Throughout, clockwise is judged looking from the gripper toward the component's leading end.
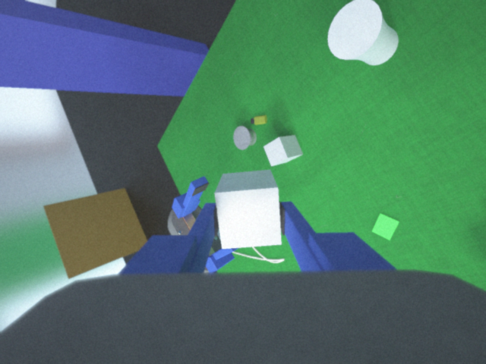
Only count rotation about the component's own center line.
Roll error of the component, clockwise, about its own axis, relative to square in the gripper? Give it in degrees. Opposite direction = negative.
-4.5
